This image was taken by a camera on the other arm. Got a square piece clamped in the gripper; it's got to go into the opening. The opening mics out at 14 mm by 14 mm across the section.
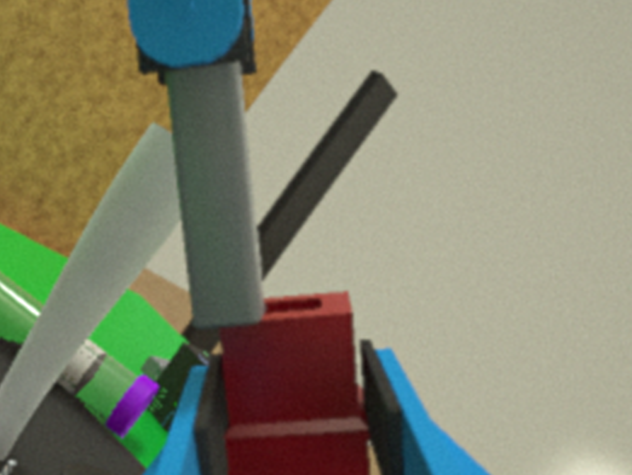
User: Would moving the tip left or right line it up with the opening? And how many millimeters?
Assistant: Right, 12 mm
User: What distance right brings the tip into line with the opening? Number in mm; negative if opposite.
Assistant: 12
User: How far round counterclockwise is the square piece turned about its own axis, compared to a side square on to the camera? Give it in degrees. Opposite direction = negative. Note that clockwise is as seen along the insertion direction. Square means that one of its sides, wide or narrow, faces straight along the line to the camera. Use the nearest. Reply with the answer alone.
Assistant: -8
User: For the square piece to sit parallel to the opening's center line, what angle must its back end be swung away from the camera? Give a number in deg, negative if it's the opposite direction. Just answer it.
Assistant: 0
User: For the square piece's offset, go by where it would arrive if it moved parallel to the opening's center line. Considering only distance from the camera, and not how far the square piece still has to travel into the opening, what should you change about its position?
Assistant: Move it farther from the camera
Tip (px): [230, 320]
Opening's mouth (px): [288, 305]
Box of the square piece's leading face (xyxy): [195, 312, 262, 329]
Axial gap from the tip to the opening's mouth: 0 mm
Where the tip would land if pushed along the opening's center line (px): [230, 321]
